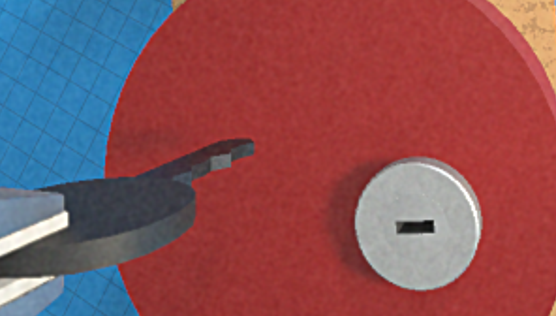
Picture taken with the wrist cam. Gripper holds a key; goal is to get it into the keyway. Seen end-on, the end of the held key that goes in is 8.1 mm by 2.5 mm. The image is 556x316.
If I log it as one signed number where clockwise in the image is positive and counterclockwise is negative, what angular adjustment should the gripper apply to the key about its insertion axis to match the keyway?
-6°
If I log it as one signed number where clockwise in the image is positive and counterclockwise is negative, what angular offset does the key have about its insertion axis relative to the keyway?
6°
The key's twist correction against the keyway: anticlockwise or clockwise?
The twist correction is anticlockwise.
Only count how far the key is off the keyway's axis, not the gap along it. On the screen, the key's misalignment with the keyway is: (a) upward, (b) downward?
(a) upward
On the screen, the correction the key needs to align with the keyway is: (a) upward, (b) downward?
(b) downward
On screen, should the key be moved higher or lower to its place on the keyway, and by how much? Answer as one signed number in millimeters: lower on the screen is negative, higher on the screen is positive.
-18 mm
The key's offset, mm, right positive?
-35 mm
